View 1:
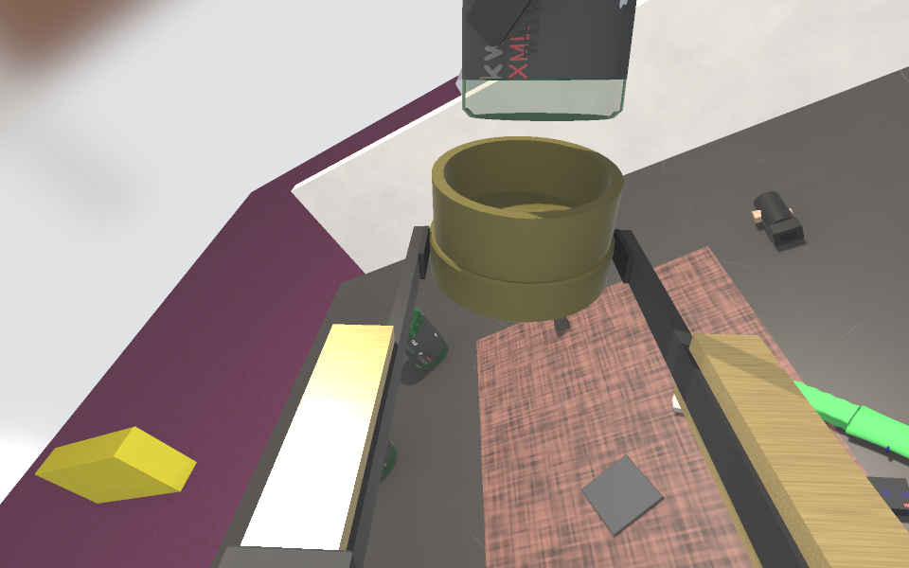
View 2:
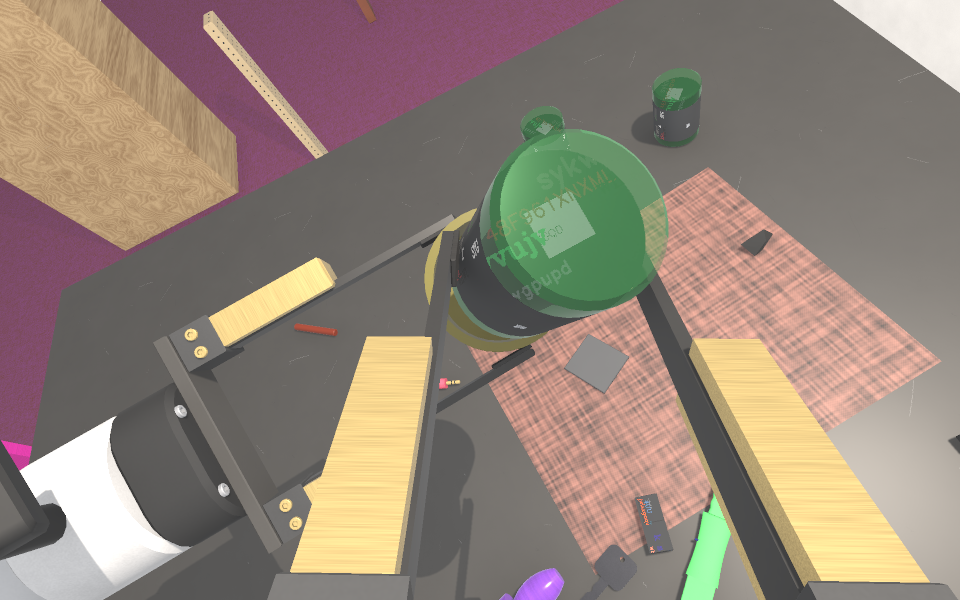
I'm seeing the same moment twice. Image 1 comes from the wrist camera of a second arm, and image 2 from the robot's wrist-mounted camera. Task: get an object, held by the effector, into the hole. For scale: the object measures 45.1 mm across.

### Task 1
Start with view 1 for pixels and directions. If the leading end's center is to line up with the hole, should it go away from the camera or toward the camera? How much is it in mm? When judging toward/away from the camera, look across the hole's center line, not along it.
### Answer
toward, 4.5 mm
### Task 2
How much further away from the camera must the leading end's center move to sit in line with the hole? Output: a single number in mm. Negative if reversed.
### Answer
-4.5
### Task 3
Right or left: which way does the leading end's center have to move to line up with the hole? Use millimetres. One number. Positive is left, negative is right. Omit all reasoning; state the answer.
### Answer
2.6
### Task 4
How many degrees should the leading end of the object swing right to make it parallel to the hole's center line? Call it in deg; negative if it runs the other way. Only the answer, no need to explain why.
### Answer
-2
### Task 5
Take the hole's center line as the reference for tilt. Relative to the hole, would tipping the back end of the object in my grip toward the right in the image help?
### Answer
Yes
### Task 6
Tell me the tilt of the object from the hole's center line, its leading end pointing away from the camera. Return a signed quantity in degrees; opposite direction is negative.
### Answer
-15
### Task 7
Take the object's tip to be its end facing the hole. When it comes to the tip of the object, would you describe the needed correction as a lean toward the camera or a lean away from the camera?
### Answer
Away
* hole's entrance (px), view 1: (525, 171)
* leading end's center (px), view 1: (540, 116)
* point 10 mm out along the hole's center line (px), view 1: (528, 138)
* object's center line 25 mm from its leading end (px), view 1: (546, 18)
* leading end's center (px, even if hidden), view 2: (512, 276)
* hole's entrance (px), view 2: (497, 278)
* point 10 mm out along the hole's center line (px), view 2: (497, 275)
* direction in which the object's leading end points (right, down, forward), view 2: [-0.20, 0.17, 0.96]
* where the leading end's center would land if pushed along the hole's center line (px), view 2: (510, 279)
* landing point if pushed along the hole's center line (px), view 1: (535, 165)
